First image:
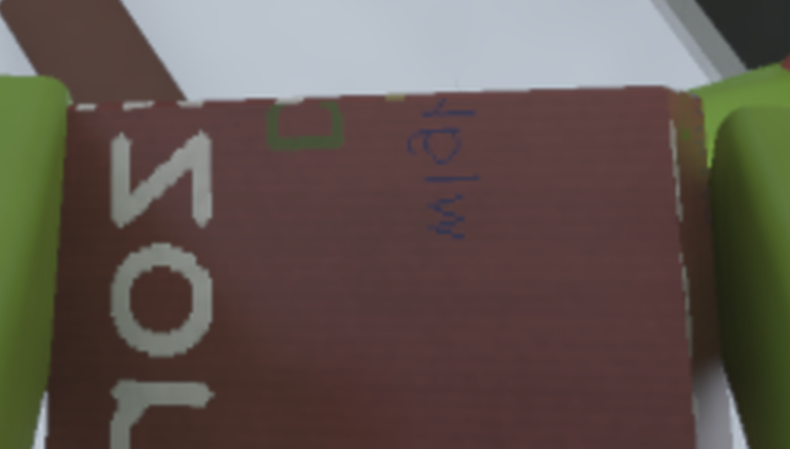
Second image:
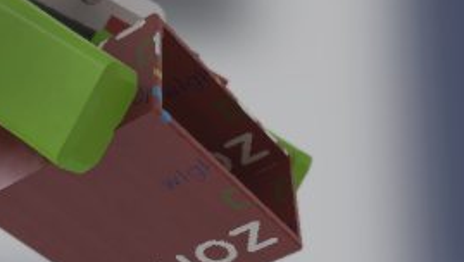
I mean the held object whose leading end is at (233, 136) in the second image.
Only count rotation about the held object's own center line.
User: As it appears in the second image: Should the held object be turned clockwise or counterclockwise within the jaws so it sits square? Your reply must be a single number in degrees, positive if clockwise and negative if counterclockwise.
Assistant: -20
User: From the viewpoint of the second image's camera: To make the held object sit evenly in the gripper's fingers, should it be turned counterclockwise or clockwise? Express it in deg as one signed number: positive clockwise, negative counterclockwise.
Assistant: -20
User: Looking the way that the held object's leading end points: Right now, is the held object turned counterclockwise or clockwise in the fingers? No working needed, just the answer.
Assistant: counterclockwise
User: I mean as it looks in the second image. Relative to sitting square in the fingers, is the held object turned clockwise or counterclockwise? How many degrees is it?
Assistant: clockwise, 20°
